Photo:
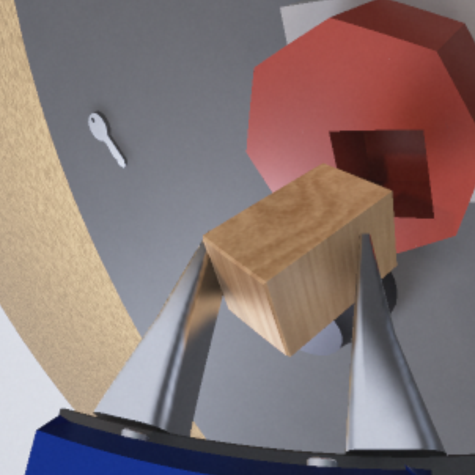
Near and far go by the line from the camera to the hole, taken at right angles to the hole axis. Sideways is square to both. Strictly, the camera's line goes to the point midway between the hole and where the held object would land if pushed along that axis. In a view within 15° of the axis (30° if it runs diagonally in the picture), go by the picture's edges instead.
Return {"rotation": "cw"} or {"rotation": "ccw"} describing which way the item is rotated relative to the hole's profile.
{"rotation": "cw"}
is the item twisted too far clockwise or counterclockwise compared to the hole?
clockwise
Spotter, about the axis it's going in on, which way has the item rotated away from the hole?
Clockwise
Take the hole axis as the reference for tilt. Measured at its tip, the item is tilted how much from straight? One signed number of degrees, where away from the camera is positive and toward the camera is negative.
-14°
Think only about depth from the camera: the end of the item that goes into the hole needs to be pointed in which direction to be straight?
Away from the camera
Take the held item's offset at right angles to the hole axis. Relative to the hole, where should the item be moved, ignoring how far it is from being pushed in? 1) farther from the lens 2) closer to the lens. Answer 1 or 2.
2
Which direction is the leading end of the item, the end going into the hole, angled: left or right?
right
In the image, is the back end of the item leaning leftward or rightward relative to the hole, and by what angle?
Leftward, 16°
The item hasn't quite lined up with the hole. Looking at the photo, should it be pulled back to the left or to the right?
It should be pulled back to the left.
